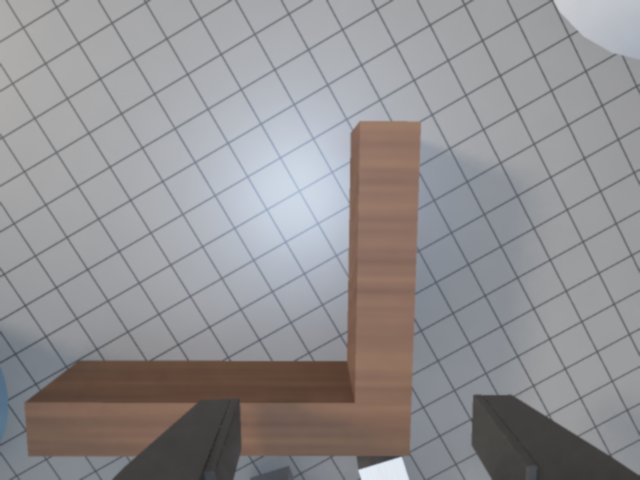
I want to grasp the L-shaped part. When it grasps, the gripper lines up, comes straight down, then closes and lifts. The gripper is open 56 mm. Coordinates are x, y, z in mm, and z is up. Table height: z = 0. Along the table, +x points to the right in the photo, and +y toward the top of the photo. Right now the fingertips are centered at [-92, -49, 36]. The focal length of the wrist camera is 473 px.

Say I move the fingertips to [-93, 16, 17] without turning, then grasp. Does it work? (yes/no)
yes

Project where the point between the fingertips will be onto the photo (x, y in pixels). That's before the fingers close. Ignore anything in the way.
[348, 152]

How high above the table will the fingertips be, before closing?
17 mm
